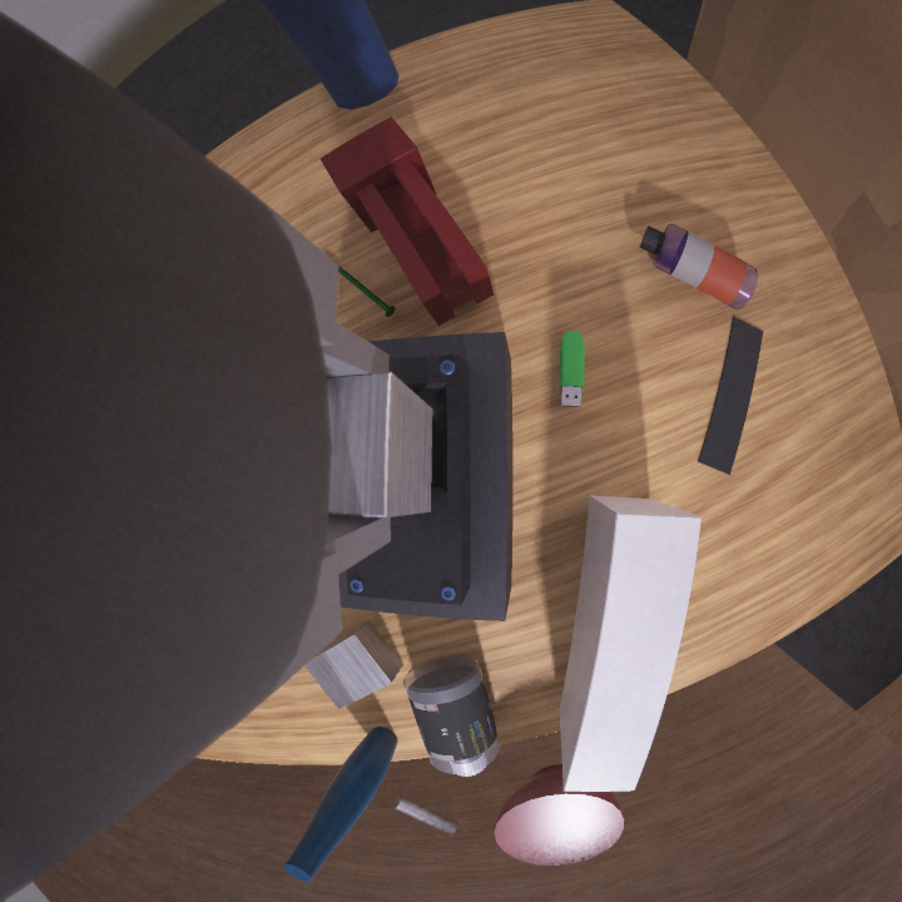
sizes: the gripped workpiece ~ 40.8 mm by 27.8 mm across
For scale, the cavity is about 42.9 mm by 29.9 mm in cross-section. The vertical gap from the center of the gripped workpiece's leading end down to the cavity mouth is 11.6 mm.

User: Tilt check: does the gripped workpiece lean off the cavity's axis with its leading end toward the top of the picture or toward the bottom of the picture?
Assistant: down
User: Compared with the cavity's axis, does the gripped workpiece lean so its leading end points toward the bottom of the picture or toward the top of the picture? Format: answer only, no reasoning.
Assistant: down
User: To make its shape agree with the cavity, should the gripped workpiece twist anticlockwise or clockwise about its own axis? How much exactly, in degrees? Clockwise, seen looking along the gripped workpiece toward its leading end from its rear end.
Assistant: 0 degrees
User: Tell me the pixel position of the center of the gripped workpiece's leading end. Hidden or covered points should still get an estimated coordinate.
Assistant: (398, 460)
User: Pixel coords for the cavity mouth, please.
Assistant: (408, 437)
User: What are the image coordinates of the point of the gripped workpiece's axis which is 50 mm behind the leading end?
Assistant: (345, 444)
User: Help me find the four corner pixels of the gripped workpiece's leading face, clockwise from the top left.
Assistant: (370, 413), (431, 411), (429, 510), (367, 508)
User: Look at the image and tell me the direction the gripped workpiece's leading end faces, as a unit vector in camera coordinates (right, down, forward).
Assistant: [0.19, 0.11, 0.98]
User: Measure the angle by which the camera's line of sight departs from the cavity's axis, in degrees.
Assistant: 17 degrees
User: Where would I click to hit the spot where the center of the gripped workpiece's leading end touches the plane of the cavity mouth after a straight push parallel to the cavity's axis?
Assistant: (407, 460)
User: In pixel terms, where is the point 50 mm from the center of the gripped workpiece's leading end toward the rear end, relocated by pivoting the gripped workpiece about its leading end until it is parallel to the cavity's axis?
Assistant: (344, 460)
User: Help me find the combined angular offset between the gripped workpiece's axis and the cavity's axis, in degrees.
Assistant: 5 degrees
